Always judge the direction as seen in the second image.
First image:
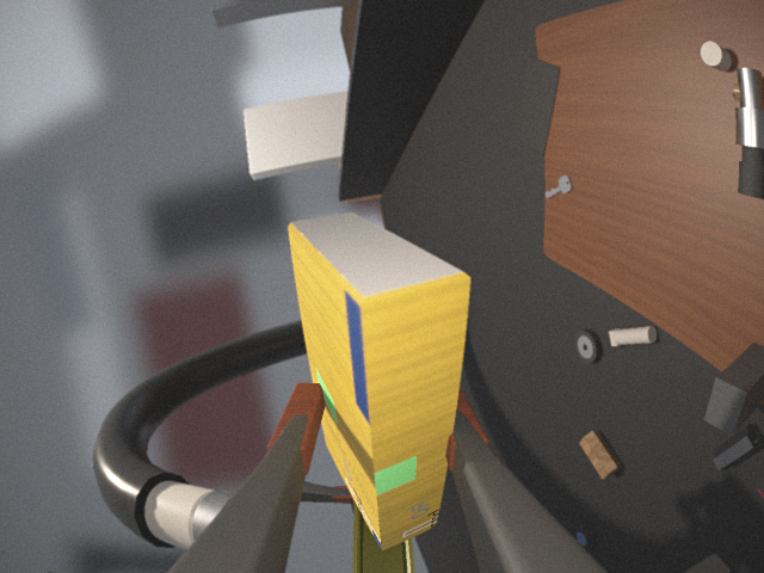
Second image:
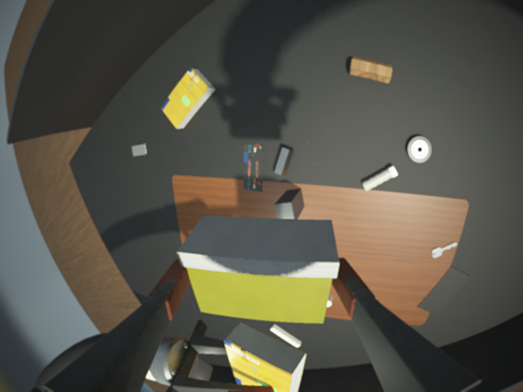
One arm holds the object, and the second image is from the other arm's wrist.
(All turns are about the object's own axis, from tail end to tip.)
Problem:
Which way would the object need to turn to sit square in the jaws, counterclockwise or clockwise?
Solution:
counterclockwise
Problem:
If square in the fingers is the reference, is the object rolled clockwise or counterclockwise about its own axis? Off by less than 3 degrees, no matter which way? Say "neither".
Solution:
clockwise
